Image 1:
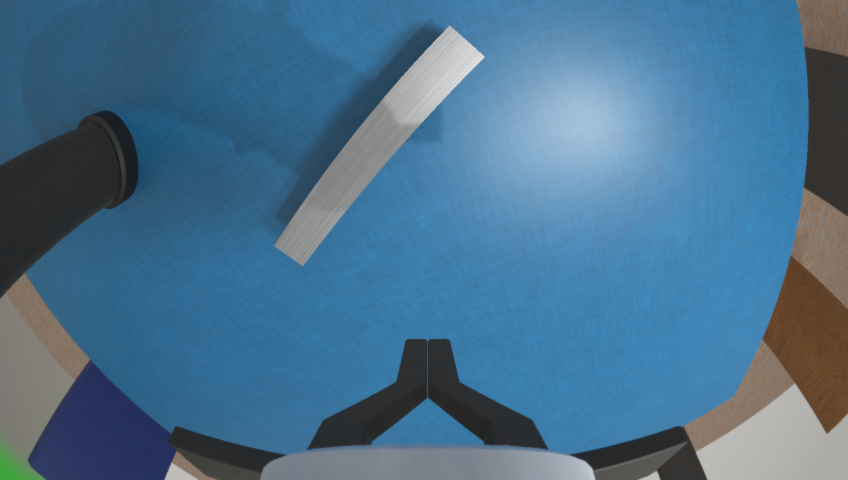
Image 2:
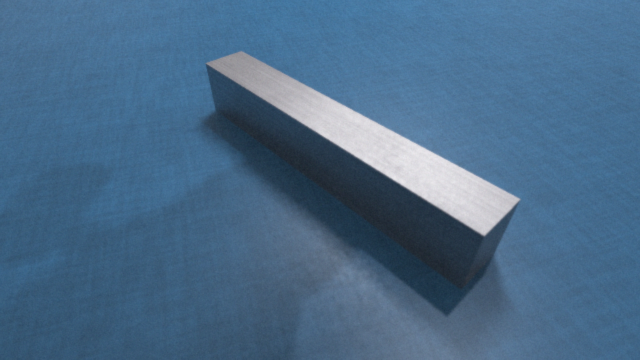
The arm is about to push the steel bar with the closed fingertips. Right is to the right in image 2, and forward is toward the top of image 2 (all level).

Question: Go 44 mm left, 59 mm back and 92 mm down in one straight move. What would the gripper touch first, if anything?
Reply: Nothing
